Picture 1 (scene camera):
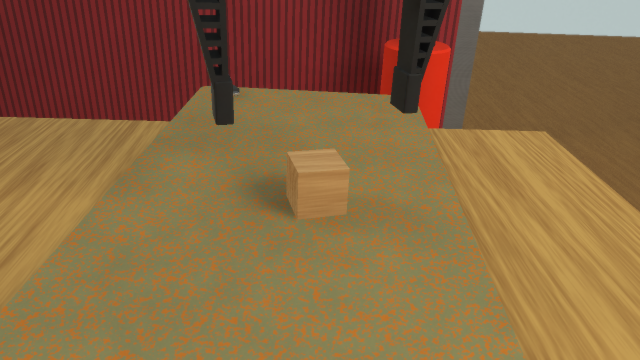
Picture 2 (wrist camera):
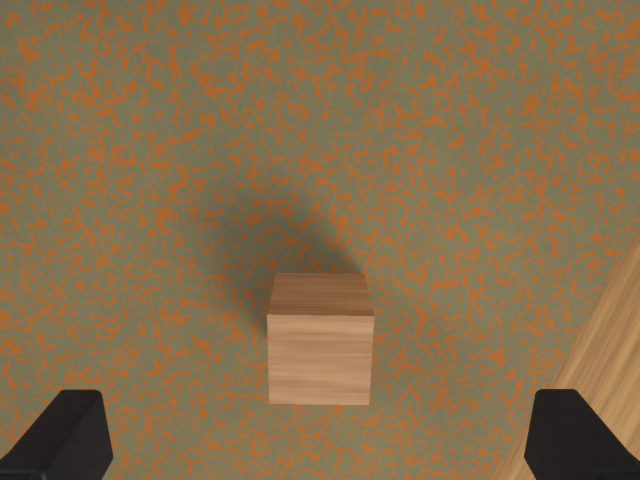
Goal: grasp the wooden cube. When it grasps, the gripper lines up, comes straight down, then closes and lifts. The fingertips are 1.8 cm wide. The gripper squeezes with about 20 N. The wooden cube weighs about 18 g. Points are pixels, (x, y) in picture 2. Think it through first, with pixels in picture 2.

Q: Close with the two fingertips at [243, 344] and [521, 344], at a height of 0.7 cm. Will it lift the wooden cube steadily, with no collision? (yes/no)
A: Way in: clear.
The fingers overlap it by 2.5 cm from their tips.
Width at the pads: 3.2 cm
Once gripped, the pads press on it head-on.
Weight: about 18 g
Center of mass: [319, 334], 1.1 cm horizontally from the middle of where it's gripped
The pads can hold that.
Answer: yes
